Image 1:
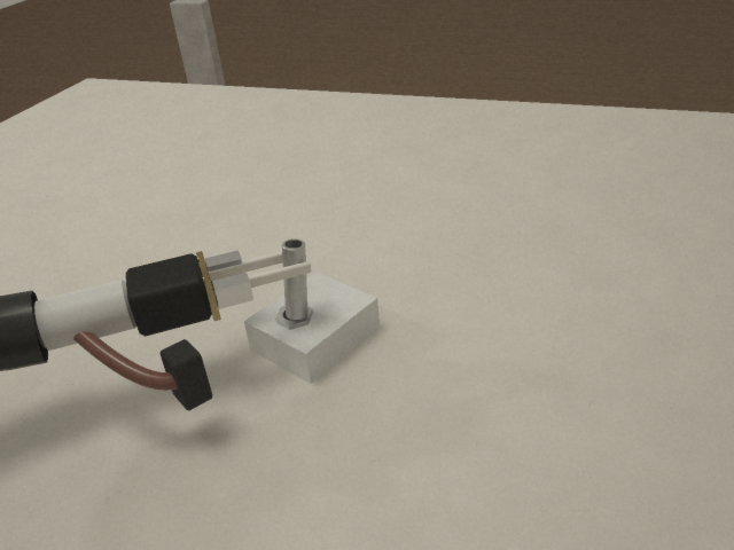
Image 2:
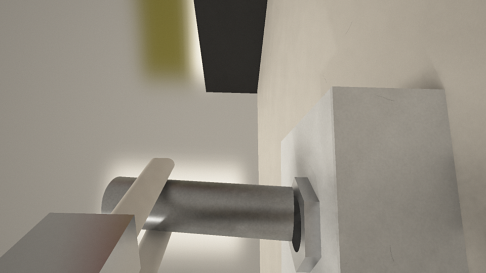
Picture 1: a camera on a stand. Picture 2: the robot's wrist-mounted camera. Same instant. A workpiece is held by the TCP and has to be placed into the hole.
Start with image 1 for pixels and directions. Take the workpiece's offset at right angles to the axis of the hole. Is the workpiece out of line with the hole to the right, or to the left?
right

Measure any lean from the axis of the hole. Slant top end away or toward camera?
toward

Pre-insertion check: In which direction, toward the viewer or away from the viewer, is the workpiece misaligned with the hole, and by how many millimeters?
Toward the viewer, 2.4 mm

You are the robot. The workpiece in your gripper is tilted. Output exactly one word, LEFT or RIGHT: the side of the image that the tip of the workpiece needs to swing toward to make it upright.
RIGHT

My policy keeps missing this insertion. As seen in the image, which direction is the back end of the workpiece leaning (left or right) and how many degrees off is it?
Right, 6 degrees
